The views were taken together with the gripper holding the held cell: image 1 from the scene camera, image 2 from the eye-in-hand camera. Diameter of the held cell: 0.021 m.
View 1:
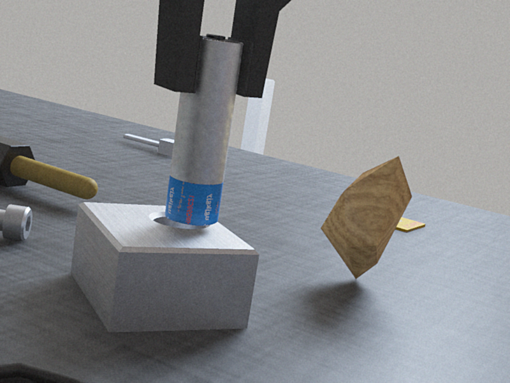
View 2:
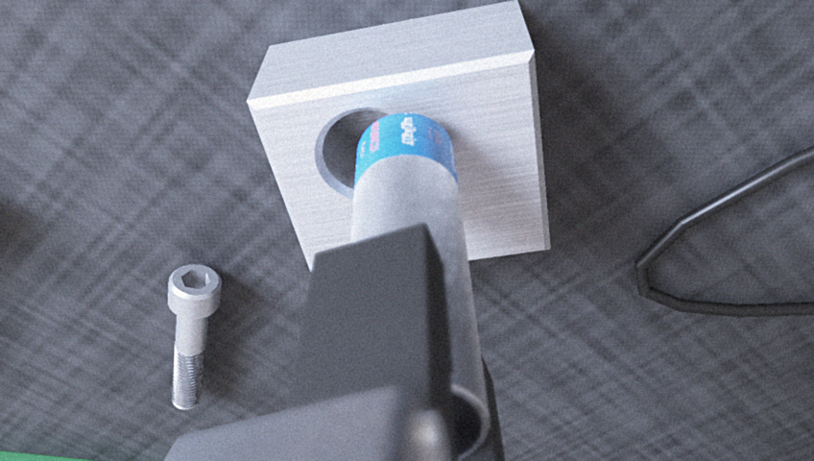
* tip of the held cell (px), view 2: [405, 154]

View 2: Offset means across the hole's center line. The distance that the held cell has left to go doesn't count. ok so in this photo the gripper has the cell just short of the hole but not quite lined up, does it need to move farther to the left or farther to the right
farther to the left

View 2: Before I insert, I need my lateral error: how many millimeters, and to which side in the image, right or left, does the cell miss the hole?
7.8 mm, right
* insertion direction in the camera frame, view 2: [0.01, -0.62, 0.79]
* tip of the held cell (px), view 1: [191, 218]
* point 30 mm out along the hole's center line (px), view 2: [361, 241]

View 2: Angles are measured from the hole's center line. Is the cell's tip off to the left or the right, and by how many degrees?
The left, 1.6°

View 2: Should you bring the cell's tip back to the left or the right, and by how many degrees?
The right, 1.6°
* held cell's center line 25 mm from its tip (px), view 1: [199, 156]
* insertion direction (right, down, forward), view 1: [-0.16, 0.97, 0.20]
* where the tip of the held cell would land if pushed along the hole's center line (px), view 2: [405, 146]

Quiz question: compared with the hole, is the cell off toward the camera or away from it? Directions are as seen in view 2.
Toward it

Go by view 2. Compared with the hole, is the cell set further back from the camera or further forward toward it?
Further forward
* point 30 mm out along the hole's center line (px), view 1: [190, 146]
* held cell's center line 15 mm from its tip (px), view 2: [406, 195]
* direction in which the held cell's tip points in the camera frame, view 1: [-0.15, 0.96, 0.23]
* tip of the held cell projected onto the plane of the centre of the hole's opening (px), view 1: [190, 226]
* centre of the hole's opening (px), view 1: [180, 220]
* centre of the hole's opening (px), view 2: [369, 157]

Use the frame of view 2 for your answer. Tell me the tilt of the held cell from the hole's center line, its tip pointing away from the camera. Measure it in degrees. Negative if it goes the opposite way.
-0.8

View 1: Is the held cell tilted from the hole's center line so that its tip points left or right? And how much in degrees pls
0.6° right
